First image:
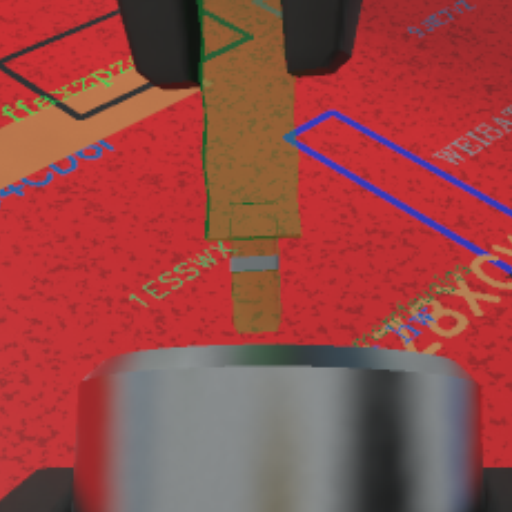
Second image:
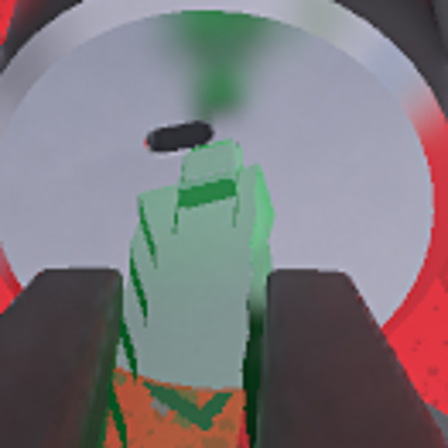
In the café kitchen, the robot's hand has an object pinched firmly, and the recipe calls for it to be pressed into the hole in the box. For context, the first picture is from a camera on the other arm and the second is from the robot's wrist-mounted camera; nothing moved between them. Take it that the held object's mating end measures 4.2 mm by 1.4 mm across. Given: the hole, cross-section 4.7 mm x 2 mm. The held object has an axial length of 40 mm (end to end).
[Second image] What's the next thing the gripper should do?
Swing the object's tail end 8° to the far side, pivoting on its tip. Move the object 2.4 mm left and 0.9 mm to the far side. Then push it straight in.

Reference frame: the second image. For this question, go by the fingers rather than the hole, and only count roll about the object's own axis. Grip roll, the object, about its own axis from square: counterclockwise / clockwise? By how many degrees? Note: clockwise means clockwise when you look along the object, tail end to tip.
15° counterclockwise

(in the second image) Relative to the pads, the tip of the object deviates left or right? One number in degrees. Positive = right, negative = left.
0
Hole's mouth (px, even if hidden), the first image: [287, 358]
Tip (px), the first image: [257, 332]
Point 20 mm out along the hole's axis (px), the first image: [290, 131]
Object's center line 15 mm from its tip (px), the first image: [251, 157]
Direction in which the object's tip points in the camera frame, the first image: [0.05, 0.98, -0.17]
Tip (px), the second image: [212, 150]
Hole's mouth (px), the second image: [179, 139]
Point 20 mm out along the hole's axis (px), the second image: [153, 318]
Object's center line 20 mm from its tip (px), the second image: [196, 296]
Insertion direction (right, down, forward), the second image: [0.03, -0.35, 0.93]
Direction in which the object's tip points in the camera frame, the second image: [0.02, -0.23, 0.97]
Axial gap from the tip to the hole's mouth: 2.3 mm
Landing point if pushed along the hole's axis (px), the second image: [215, 132]
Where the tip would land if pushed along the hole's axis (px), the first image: [257, 359]

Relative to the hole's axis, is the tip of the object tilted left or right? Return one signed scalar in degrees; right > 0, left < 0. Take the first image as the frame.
3
